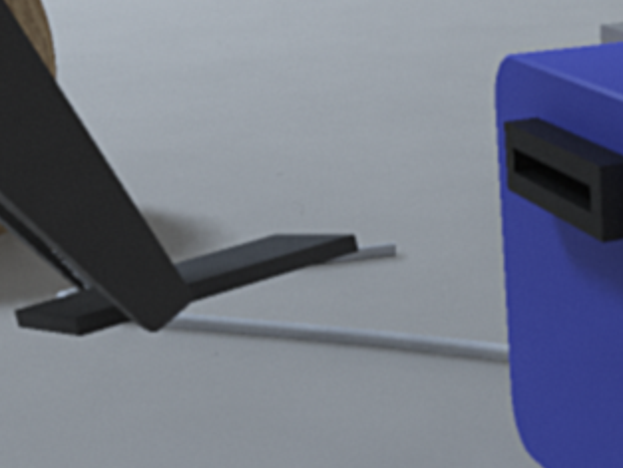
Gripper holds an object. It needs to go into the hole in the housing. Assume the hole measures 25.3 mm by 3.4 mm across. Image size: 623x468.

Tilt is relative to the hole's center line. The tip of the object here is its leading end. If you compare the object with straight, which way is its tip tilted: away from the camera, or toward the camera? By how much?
Away from the camera, 8.5 degrees
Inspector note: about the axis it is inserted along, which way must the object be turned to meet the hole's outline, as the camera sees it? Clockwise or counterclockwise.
clockwise
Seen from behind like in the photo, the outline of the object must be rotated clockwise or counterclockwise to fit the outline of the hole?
clockwise
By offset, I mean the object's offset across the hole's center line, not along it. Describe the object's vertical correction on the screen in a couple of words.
Move it up
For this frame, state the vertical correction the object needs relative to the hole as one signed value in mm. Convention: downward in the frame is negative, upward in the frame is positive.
+3.4 mm
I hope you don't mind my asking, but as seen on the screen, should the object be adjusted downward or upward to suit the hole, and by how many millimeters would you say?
Upward, 3.4 mm
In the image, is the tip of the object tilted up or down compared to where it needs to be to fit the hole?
up
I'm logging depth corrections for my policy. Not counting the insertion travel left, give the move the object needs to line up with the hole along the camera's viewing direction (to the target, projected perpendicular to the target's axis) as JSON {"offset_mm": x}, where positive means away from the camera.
{"offset_mm": -2.0}
